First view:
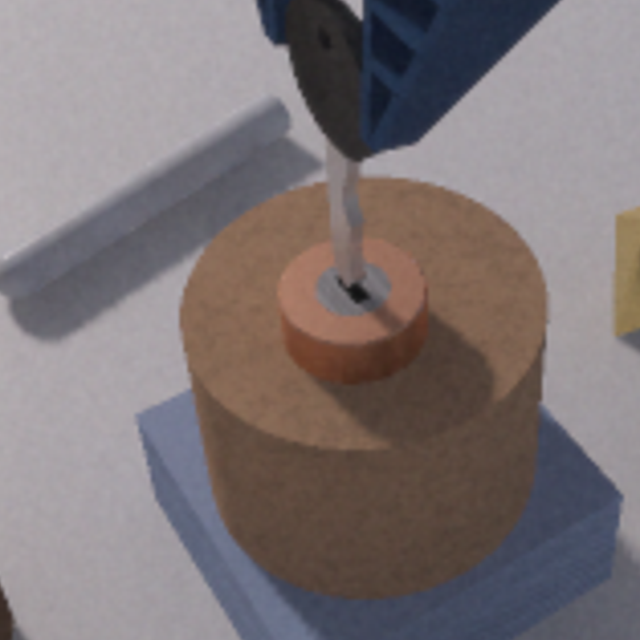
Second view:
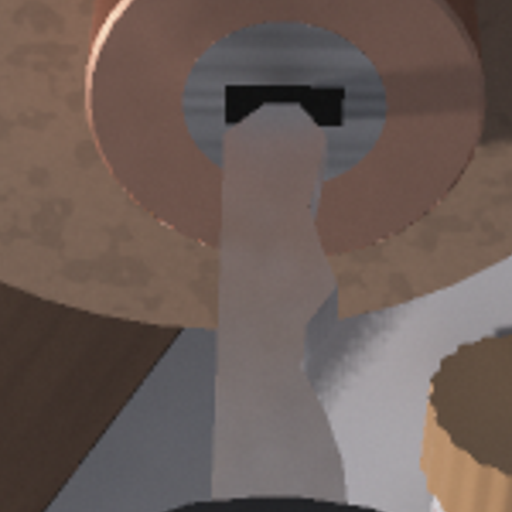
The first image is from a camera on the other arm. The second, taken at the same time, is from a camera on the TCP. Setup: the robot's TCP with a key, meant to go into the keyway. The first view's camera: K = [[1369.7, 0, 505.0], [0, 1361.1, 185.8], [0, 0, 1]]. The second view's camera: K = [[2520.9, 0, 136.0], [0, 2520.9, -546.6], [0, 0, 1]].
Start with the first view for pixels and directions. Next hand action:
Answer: It's lined up and straight, so guide it straight in.
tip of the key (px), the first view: [352, 281]
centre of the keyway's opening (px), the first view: [352, 287]
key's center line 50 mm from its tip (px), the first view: [337, 54]
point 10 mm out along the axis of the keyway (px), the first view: [350, 248]
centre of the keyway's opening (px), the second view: [284, 105]
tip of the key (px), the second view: [282, 121]
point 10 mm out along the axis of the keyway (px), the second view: [284, 209]
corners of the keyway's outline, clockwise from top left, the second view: [225, 84], [344, 86], [343, 126], [225, 124]
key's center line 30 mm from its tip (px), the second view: [281, 482]
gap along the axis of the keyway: 1.6 mm
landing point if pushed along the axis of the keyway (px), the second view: [282, 105]
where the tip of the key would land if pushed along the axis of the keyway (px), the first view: [352, 287]
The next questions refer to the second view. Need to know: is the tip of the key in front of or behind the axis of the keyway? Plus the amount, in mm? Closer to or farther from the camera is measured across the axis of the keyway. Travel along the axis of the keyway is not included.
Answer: 0.0 mm
